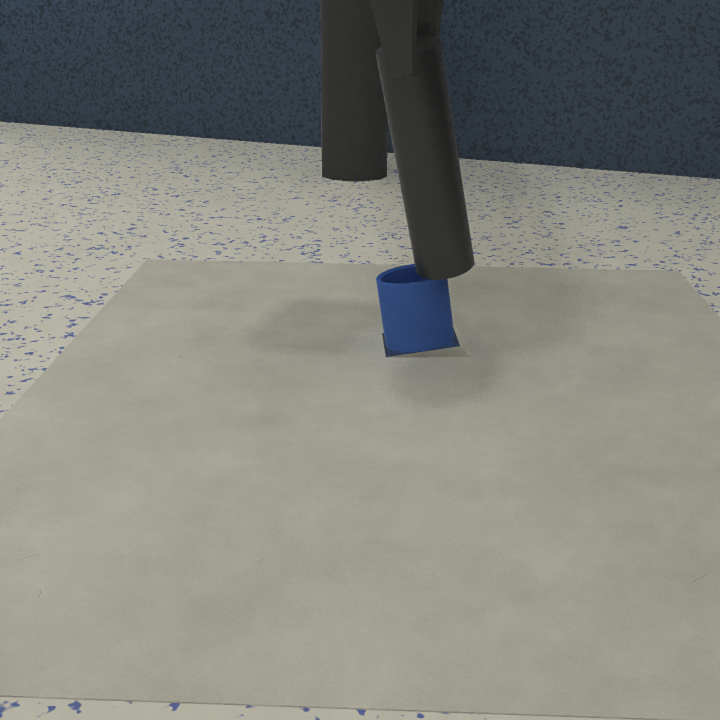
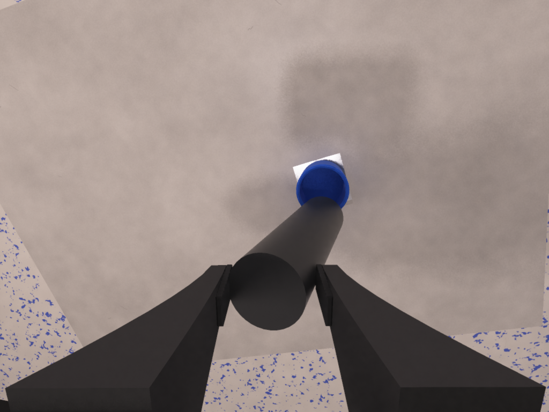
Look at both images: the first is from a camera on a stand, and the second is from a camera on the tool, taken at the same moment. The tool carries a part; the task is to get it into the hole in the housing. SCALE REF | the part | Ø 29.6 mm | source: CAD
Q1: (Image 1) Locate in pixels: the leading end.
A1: (445, 266)

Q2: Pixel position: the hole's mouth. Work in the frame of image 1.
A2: (411, 273)

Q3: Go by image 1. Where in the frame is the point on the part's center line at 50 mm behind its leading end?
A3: (429, 172)

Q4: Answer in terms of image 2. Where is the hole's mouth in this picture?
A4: (322, 190)

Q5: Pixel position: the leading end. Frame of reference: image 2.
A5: (321, 217)

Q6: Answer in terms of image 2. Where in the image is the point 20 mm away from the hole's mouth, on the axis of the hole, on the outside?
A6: (322, 196)

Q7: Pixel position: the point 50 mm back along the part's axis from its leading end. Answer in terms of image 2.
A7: (304, 240)

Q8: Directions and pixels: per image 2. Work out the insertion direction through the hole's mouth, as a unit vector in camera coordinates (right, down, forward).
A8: [0.16, -0.22, 0.96]

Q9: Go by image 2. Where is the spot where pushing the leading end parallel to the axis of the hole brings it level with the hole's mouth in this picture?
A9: (321, 216)

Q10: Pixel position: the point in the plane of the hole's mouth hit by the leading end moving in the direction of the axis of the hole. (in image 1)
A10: (445, 271)

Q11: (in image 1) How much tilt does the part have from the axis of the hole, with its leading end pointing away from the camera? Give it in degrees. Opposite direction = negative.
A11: 10

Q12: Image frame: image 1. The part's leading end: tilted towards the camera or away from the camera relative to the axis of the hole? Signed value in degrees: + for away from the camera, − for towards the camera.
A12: 10

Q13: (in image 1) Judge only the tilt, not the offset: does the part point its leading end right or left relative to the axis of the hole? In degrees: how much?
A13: Right, 3 degrees

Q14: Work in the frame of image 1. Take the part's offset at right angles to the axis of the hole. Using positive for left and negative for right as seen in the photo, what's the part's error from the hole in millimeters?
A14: -17.5 mm

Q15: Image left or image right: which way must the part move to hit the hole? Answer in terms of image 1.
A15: Image left

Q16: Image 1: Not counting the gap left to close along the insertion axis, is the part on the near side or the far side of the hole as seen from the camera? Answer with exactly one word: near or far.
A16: near

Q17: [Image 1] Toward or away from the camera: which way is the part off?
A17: Toward the camera

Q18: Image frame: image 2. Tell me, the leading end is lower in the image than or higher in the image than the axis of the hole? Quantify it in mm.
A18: Lower, 18.1 mm

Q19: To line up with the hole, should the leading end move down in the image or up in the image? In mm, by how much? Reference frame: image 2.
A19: Up, 18.1 mm
